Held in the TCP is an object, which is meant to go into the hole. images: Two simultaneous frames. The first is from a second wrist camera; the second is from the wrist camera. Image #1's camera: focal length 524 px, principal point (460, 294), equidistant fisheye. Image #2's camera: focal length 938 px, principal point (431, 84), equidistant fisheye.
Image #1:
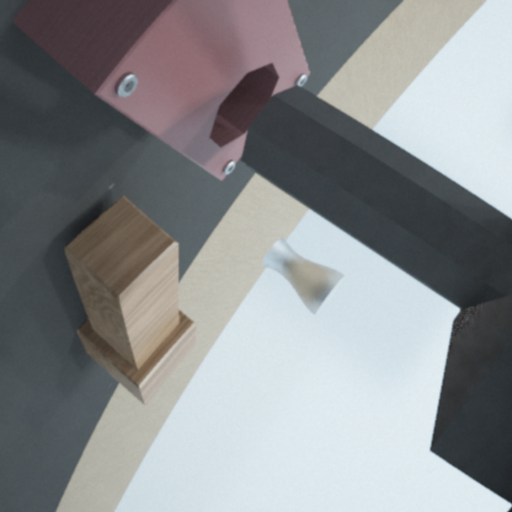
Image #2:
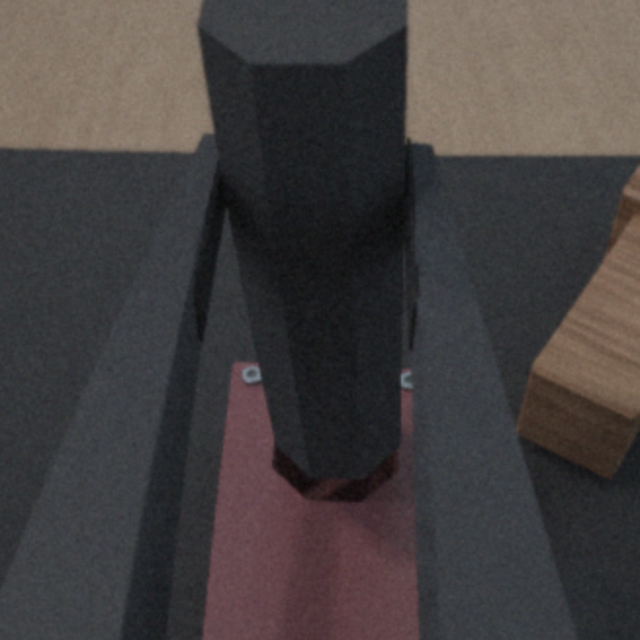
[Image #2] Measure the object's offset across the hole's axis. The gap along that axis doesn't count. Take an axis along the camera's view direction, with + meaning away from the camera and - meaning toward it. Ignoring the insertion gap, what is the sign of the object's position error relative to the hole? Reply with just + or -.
-
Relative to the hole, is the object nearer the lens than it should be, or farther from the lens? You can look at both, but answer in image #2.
Nearer
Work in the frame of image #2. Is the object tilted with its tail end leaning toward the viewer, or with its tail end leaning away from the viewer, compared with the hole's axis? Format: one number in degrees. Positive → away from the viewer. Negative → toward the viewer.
-7.1
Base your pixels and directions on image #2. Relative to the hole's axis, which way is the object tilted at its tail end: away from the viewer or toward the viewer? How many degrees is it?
Toward, 7.1°
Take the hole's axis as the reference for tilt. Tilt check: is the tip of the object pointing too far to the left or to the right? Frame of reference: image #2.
right
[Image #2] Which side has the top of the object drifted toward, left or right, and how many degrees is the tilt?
Left, 3.3°
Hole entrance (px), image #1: (245, 105)
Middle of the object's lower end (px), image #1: (274, 128)
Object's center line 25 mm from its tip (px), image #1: (337, 168)
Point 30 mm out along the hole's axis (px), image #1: (315, 158)
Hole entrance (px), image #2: (335, 449)
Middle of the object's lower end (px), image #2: (338, 423)
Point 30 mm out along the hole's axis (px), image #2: (337, 374)
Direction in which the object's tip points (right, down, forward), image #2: [-0.03, 0.75, 0.66]
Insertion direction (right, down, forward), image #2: [-0.09, 0.83, 0.55]
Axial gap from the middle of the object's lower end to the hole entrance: 13.8 mm
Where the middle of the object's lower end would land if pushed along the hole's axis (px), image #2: (337, 455)
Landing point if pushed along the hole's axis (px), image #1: (242, 105)
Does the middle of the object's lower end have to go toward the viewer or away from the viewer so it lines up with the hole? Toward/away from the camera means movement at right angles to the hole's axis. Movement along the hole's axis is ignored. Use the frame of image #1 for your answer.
Away
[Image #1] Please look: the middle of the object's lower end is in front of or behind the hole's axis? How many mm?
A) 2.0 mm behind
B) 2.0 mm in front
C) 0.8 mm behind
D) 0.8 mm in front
B
